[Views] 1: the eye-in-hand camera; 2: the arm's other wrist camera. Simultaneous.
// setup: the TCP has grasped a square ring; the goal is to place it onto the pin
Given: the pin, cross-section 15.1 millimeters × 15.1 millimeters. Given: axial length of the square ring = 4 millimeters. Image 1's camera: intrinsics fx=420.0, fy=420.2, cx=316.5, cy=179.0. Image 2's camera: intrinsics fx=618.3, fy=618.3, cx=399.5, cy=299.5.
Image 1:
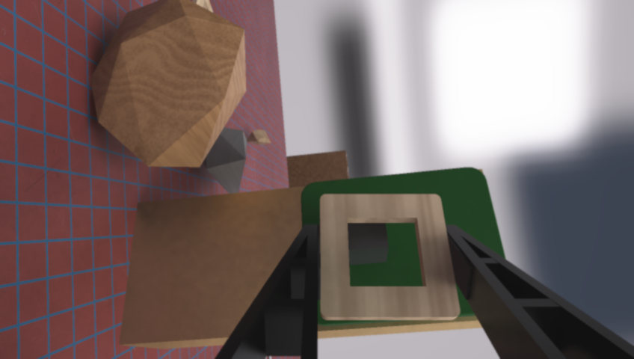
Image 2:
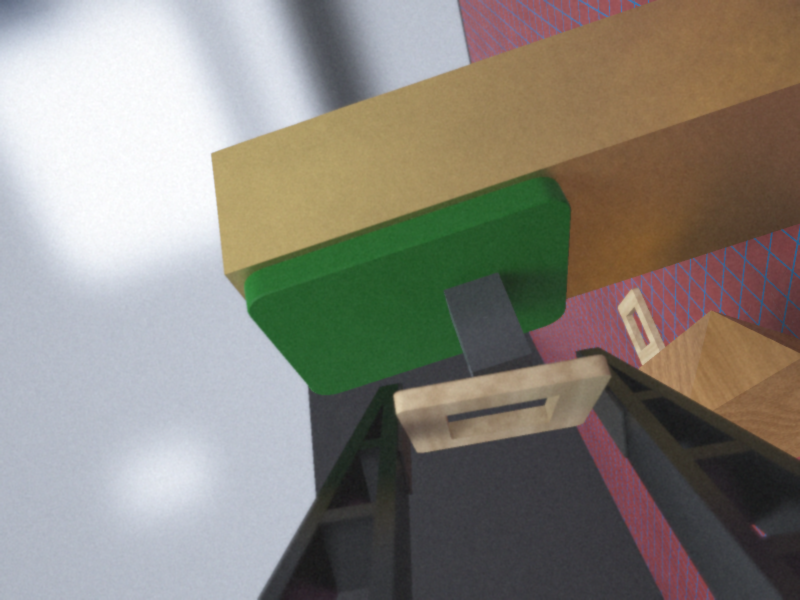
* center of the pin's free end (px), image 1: x=365, y=228
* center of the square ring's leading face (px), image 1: x=383, y=255
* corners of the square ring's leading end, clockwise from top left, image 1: x=319, y=199, x=437, y=199, x=457, y=320, x=320, y=320
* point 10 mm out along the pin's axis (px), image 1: x=365, y=219
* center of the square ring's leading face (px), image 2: x=497, y=401
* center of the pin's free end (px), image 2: x=503, y=375
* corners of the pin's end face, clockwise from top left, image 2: x=472, y=372, x=531, y=353, x=533, y=377, x=478, y=395
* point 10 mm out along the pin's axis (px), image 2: x=517, y=411
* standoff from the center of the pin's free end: 11.1 mm
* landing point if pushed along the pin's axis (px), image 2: x=481, y=358
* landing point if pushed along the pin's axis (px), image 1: x=382, y=262

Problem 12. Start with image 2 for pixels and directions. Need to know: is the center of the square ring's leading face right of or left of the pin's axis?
left

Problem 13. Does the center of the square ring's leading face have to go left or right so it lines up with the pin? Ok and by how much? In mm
3.6 mm right

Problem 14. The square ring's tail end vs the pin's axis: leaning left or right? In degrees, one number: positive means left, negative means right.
7.6

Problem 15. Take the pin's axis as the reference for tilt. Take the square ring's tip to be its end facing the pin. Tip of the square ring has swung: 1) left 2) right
2

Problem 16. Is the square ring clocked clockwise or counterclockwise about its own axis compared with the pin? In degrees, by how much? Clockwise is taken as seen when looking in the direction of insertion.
2.7° clockwise

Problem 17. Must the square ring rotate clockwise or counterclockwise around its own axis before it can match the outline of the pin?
counterclockwise

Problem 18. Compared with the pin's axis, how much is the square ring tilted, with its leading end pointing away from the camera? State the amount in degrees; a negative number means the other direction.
-6.1

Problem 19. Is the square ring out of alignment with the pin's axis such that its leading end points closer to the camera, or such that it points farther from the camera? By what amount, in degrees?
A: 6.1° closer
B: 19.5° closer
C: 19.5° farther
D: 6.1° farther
A

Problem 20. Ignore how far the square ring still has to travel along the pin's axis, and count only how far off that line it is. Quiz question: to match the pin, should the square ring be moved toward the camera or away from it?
Away from it

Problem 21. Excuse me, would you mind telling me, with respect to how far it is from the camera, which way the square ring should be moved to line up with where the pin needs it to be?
Farther from the camera

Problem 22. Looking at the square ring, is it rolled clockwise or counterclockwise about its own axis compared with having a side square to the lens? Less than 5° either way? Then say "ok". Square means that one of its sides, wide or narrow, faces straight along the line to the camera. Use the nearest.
ok
